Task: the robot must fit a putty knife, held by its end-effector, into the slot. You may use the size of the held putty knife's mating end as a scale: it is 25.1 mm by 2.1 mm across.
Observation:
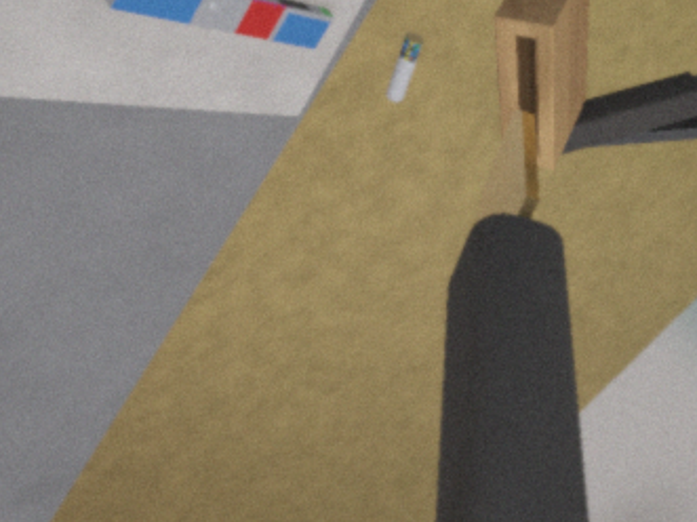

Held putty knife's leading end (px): (502, 146)
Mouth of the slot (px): (525, 99)
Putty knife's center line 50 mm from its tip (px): (505, 344)
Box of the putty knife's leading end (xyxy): [485, 109, 520, 181]
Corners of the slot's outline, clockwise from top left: (514, 38), (532, 41), (535, 154), (518, 150)
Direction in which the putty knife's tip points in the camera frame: [0.00, -0.67, 0.75]
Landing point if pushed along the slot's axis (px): (520, 111)
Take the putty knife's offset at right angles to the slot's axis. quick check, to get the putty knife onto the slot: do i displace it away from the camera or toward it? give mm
toward the camera, 3.1 mm
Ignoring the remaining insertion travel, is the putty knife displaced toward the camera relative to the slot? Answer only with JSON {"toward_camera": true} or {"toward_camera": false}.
{"toward_camera": false}
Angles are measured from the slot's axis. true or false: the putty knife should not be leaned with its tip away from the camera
true
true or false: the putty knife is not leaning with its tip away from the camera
false
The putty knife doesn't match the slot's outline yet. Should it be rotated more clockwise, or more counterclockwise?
It should be rotated more counterclockwise.
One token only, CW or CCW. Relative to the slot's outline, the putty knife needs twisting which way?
CCW
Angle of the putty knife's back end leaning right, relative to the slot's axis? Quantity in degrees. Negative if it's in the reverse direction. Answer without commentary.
+15
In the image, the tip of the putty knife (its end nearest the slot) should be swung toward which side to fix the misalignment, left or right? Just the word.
right
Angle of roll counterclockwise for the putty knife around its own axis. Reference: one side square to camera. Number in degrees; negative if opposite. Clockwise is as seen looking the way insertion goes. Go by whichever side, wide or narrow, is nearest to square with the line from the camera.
-20
